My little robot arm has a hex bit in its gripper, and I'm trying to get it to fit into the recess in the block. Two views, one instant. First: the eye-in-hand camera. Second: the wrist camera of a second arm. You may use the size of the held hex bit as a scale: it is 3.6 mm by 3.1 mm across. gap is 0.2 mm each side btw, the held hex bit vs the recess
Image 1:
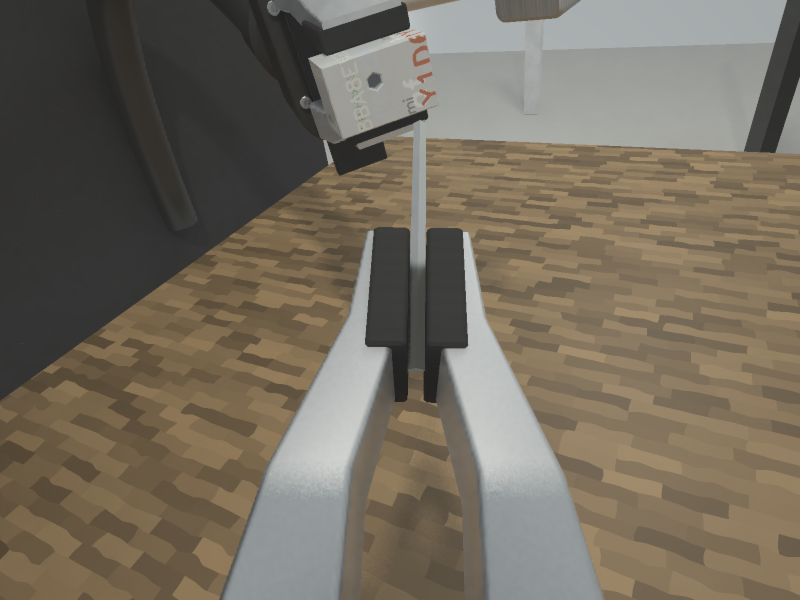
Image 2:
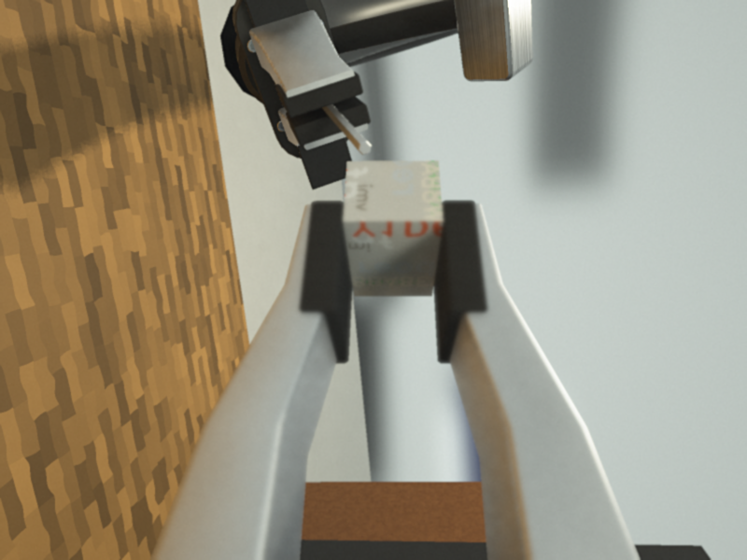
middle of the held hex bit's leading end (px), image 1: (420, 125)
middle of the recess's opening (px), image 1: (375, 81)
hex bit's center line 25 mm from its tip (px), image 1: (418, 199)
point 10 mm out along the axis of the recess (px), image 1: (387, 89)
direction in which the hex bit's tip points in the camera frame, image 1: [0.02, -0.84, 0.54]
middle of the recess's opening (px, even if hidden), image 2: (402, 210)
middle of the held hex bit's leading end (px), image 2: (364, 148)
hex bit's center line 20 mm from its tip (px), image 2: (346, 128)
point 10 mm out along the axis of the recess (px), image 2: (401, 179)
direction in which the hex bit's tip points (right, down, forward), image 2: [0.28, 0.51, -0.81]
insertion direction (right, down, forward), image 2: [-0.01, 0.85, -0.52]
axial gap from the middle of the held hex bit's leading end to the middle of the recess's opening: 16.1 mm
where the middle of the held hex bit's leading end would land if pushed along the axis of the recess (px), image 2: (362, 198)
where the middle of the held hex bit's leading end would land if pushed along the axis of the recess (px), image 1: (398, 110)
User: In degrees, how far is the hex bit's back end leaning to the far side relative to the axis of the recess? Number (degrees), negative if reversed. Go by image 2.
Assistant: 27
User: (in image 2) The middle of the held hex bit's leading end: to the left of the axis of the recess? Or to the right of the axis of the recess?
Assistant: left
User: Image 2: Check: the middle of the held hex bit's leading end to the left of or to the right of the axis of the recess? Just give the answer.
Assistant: left
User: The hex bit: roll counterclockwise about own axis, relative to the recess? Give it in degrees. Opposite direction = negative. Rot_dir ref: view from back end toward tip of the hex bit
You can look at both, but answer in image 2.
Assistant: -9
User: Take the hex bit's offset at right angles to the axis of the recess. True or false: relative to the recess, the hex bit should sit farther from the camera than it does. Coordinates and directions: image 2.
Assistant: True
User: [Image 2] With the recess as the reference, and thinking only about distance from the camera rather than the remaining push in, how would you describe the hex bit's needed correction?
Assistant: Further from the camera
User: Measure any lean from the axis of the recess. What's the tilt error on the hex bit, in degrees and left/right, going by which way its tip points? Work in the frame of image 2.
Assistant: 17° right
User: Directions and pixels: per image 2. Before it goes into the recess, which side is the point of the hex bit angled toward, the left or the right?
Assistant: It's angled toward the right.
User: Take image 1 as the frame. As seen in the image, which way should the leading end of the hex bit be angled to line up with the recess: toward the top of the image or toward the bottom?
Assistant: bottom
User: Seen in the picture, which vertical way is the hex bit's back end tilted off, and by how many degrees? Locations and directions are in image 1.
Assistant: Down, 23°
